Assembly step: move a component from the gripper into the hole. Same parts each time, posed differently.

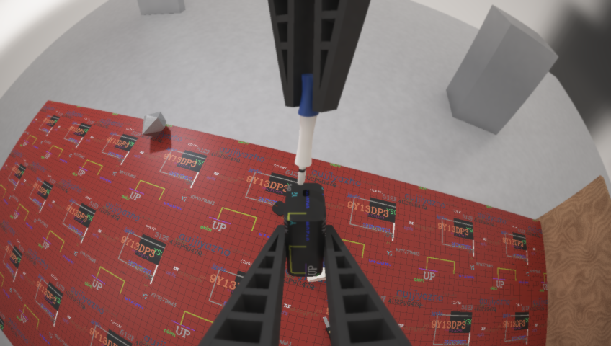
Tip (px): (301, 182)
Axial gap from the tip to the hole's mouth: 4.8 mm

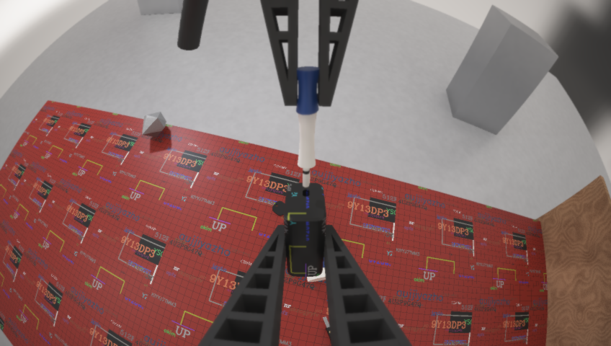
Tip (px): (306, 183)
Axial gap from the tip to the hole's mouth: 8.5 mm

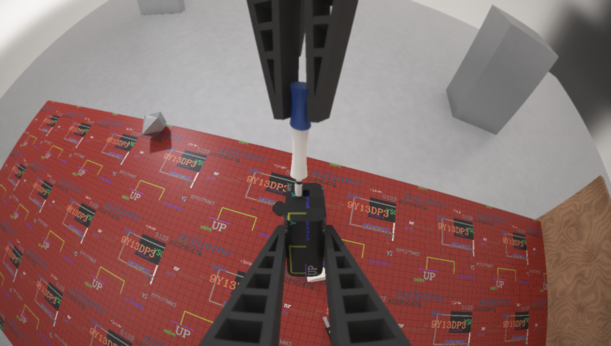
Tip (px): (298, 193)
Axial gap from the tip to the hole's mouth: 1.3 mm

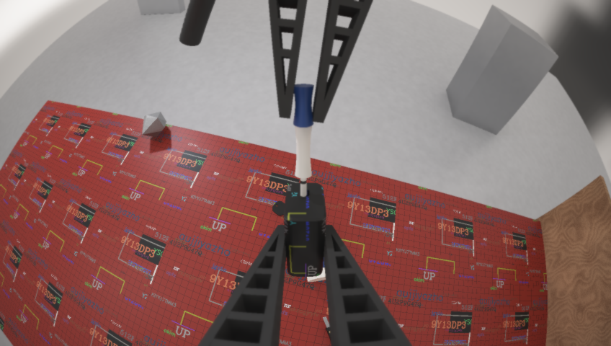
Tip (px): (303, 193)
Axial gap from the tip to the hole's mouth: 0.3 mm

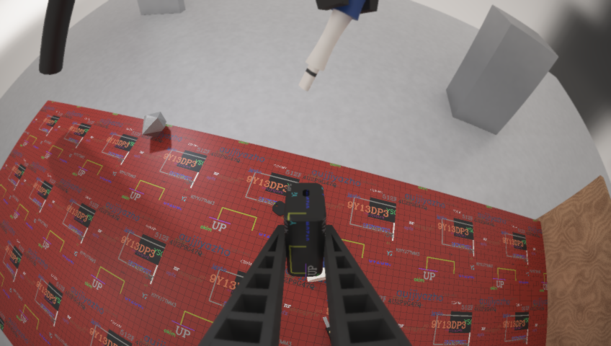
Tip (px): (303, 88)
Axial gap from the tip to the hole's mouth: 52.9 mm

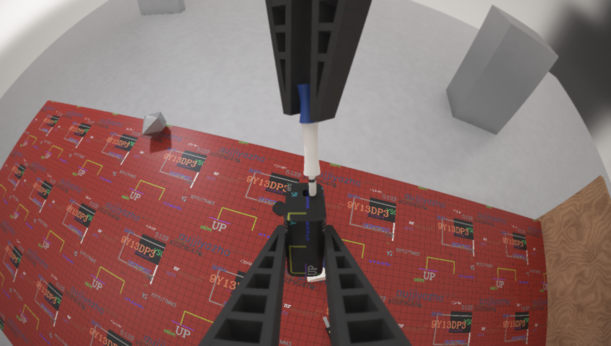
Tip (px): (312, 193)
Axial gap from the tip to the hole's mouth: 0.6 mm

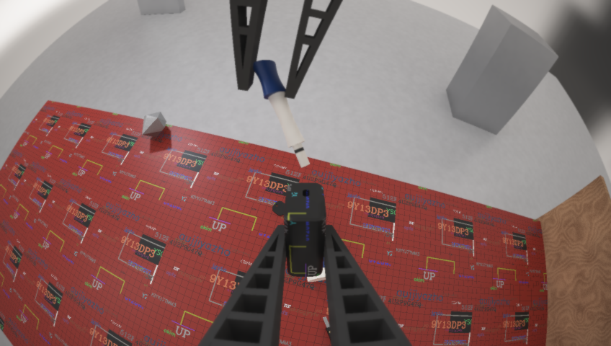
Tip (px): (305, 165)
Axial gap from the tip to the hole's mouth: 17.0 mm

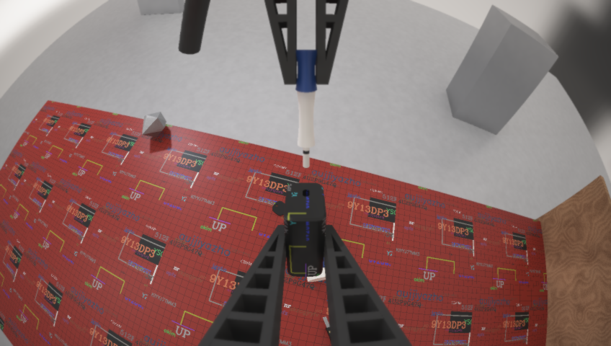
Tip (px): (306, 165)
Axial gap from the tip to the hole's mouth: 16.0 mm
